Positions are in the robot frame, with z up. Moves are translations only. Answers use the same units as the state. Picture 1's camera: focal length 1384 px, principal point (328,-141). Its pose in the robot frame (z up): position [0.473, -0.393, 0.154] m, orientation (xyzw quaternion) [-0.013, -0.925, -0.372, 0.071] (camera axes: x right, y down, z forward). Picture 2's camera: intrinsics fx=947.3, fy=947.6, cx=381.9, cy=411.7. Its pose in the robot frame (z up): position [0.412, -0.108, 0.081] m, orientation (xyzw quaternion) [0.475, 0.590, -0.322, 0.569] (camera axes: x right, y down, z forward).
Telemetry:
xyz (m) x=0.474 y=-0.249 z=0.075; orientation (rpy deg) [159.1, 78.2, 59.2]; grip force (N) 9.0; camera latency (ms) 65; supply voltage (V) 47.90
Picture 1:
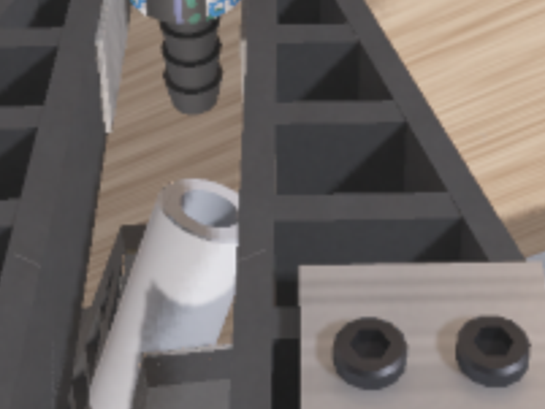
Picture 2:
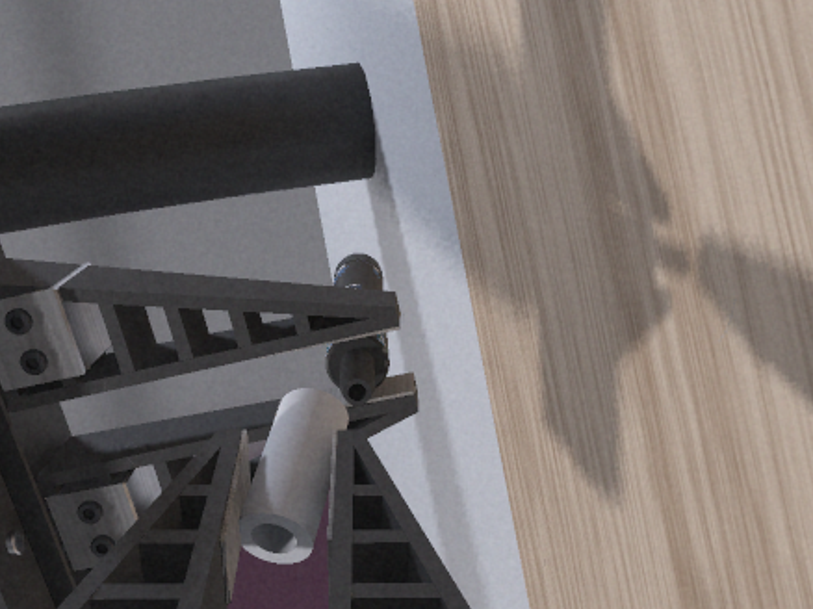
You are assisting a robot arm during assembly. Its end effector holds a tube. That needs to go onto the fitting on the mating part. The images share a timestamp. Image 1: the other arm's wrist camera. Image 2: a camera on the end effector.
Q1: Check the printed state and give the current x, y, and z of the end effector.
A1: x=0.474 y=-0.249 z=0.075
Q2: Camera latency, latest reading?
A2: 65 ms
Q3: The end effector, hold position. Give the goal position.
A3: x=0.474 y=-0.249 z=0.075
